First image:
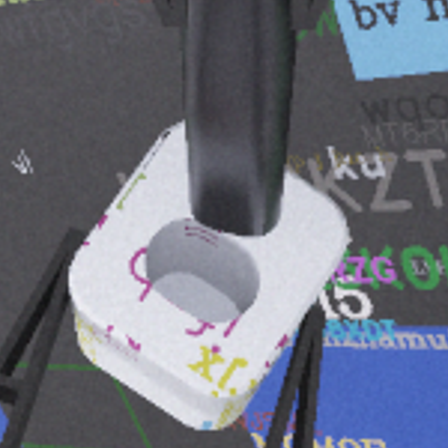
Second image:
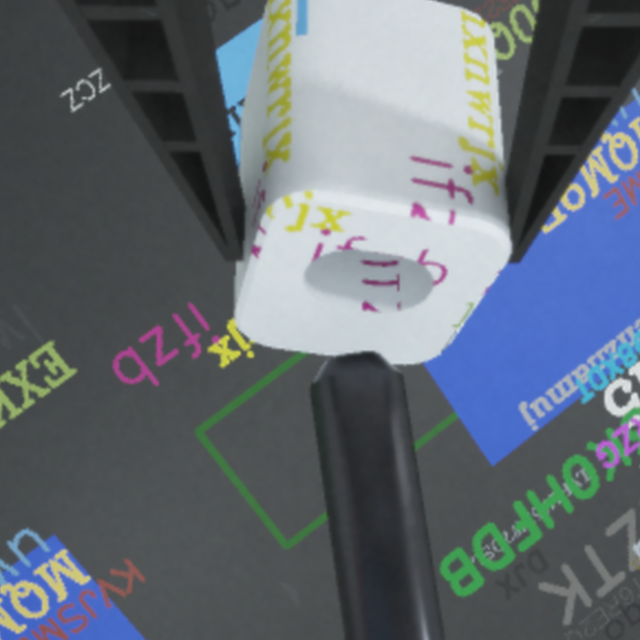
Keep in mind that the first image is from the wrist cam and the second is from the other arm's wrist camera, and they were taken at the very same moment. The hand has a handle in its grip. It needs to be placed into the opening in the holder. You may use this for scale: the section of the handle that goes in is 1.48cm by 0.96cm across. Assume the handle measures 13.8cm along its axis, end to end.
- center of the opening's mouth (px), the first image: [202, 270]
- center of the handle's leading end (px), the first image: [235, 218]
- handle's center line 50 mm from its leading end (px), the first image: [239, 28]
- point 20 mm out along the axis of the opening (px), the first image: [210, 235]
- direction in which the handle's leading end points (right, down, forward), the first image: [-0.01, 0.33, 0.94]
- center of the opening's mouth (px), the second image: [368, 282]
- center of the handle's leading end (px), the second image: [353, 359]
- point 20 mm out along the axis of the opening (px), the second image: [371, 399]
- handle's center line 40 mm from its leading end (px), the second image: [390, 610]
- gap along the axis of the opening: 0.90 cm
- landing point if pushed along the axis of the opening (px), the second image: [352, 310]
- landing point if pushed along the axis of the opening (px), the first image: [230, 234]

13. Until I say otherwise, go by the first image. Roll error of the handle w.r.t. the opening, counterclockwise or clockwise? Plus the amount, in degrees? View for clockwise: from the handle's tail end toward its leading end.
counterclockwise, 18°

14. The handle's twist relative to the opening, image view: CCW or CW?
CCW

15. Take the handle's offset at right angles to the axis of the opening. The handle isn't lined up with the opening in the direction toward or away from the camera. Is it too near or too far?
Too far

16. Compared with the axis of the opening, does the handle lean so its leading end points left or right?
right

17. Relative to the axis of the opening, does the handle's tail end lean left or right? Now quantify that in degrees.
left, 7°

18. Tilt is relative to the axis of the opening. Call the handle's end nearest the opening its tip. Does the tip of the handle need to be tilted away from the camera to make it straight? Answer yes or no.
yes

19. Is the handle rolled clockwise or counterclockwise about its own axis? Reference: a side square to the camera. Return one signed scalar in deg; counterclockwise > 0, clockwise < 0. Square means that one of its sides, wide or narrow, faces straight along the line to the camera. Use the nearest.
-14

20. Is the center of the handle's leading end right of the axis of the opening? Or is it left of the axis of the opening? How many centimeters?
right, 0.31 cm

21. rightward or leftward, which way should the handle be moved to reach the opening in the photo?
leftward
